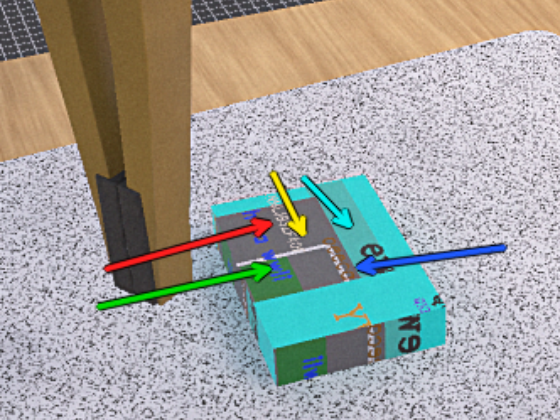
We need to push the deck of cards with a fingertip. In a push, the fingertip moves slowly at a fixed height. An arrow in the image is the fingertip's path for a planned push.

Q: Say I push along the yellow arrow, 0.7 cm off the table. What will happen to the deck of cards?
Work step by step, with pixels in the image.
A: The push goes from (273, 173) to (302, 232).
In the image, it goes mostly down.
The center of mass is at (323, 272).
The push's line passes through the center of mass.
Pushing down, through the center of mass, slides it with almost no turn.
Answer: It slides along with almost no turn.
